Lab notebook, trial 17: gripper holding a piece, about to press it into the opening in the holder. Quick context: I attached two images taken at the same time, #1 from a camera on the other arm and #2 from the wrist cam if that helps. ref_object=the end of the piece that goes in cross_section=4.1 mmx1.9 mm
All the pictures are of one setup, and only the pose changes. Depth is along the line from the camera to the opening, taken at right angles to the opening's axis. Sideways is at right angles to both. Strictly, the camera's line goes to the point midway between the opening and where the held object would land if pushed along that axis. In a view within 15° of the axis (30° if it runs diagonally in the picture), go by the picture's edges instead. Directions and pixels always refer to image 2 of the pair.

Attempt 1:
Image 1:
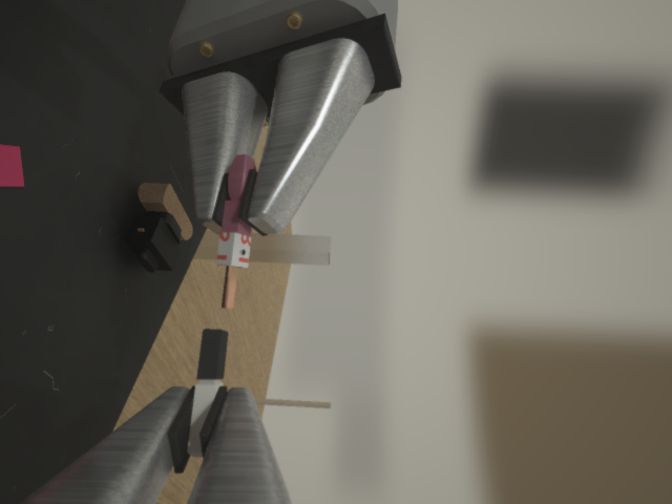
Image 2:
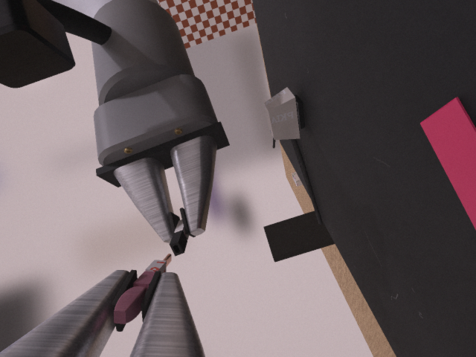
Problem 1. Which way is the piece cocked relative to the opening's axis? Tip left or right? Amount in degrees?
10 deg right
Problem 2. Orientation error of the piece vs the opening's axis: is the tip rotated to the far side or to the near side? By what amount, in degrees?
6 deg to the far side
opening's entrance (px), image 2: (176, 249)

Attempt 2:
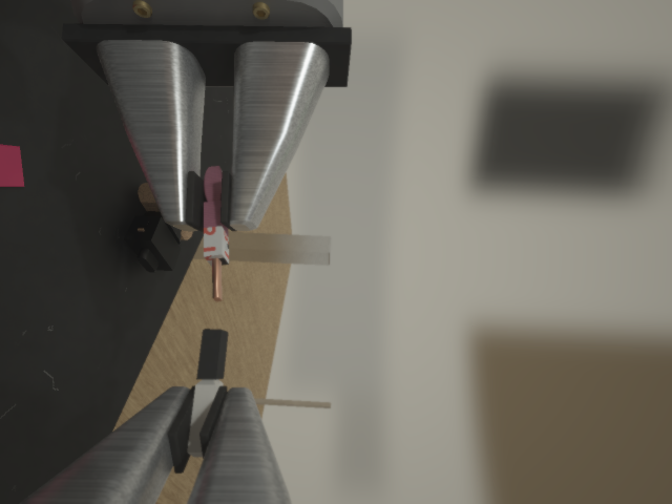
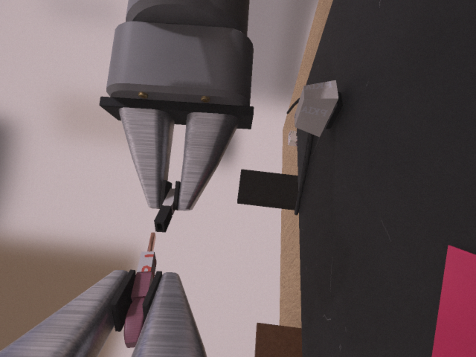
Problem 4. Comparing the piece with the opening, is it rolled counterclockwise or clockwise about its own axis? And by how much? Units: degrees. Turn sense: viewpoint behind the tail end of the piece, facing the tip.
0 deg
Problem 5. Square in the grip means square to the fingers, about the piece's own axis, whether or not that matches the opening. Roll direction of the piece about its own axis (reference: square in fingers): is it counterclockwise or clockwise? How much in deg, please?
0 deg
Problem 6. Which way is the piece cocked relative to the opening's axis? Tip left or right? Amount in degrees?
11 deg left
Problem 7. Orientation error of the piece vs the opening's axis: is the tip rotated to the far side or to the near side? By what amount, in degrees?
2 deg to the near side
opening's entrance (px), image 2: (159, 227)

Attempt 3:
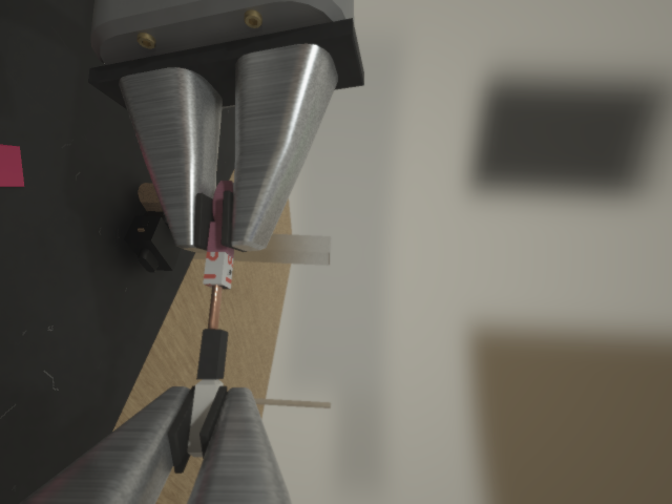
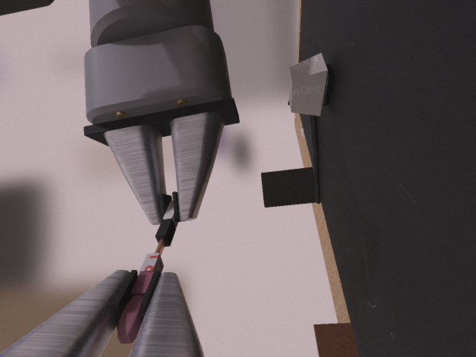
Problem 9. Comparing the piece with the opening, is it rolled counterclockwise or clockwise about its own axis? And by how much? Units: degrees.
4 deg clockwise
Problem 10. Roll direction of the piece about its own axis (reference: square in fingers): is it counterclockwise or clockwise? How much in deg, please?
10 deg counterclockwise
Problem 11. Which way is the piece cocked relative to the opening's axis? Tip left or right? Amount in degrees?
0 deg
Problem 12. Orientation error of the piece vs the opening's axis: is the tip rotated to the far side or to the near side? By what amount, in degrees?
1 deg to the far side
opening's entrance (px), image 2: (162, 241)

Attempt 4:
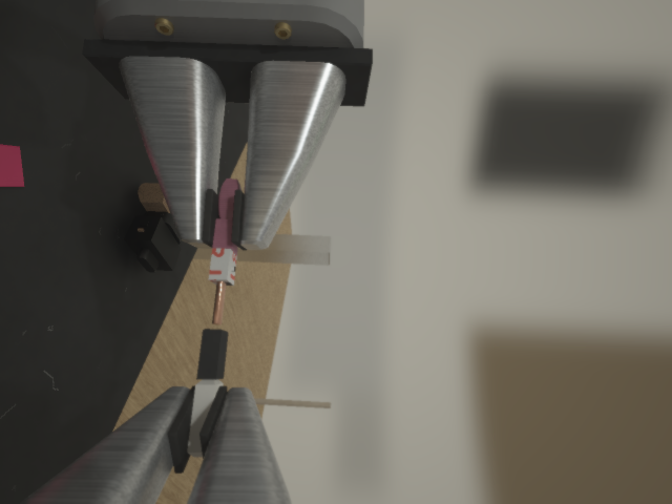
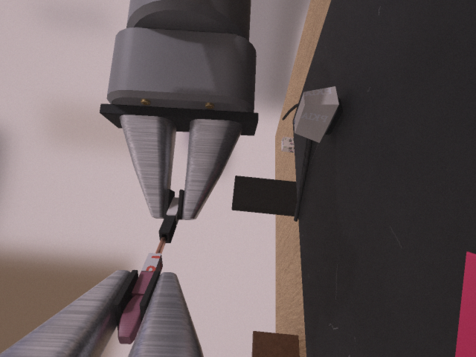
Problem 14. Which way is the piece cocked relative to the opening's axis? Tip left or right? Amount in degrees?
0 deg
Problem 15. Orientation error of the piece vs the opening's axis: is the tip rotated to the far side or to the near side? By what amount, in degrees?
0 deg
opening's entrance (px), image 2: (164, 237)

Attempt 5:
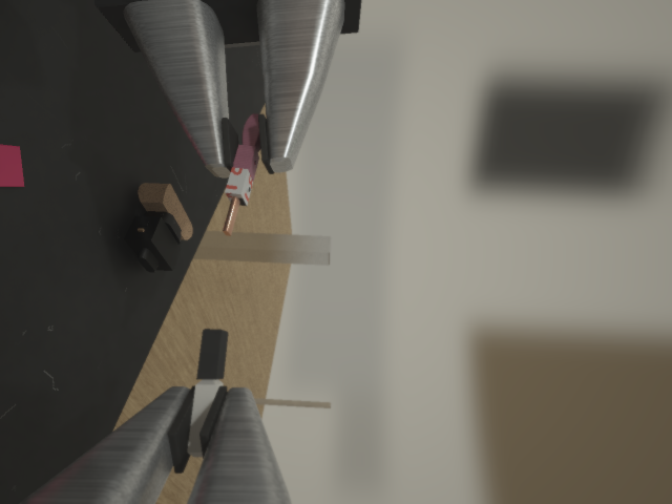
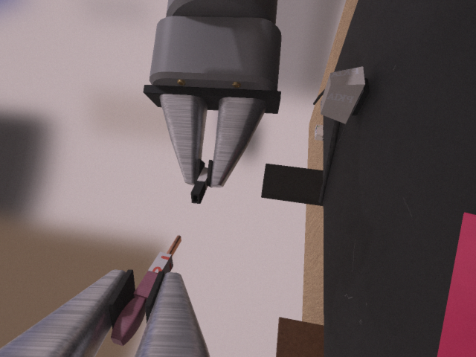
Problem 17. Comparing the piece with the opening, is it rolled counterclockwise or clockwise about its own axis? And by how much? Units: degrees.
2 deg clockwise
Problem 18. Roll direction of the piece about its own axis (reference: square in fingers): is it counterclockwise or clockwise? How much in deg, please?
1 deg counterclockwise
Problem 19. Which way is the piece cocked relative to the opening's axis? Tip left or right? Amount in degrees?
6 deg right
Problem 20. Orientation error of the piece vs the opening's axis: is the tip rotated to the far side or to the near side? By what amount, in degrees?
6 deg to the near side
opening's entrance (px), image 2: (195, 198)
